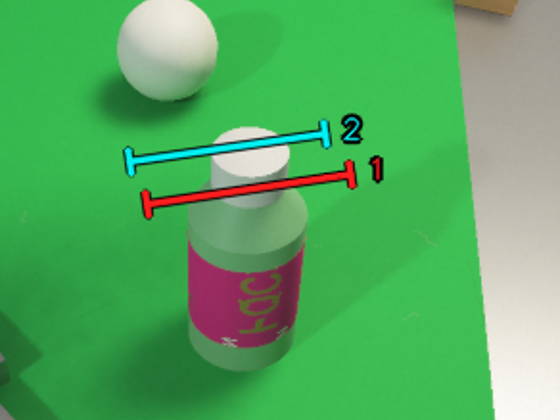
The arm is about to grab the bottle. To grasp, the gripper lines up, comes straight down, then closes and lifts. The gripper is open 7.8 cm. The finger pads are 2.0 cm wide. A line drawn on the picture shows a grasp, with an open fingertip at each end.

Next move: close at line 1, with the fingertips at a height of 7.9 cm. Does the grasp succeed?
Yes.
